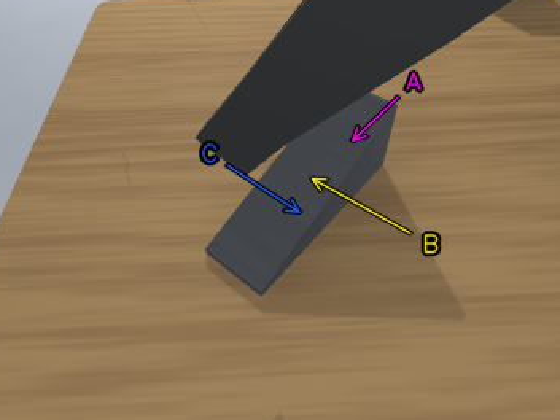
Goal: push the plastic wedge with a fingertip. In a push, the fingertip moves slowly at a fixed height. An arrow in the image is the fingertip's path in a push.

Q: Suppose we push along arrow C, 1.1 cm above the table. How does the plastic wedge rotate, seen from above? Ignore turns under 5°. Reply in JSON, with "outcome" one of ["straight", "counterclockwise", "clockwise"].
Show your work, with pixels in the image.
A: The push goes from (227, 165) to (298, 211).
In the image, it goes mostly right.
The center of mass is at (320, 170).
The push's line passes below the center of mass.
Pushing right, below the center of mass, turns it counterclockwise.
Answer: {"outcome": "counterclockwise"}
